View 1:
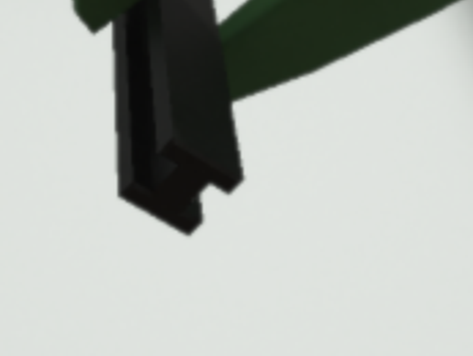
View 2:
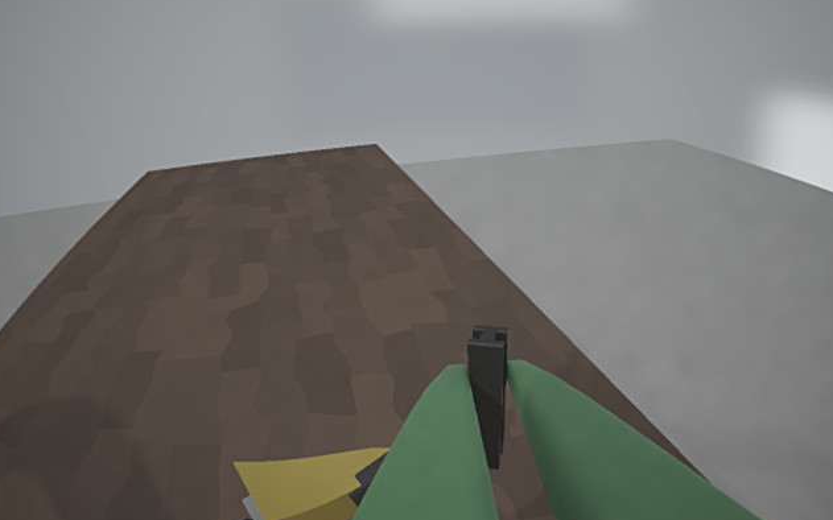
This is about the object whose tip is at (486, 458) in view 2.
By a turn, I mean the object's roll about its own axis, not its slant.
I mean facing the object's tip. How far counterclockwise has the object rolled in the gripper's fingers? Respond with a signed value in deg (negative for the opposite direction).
+17

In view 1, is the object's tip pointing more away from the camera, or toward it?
Toward
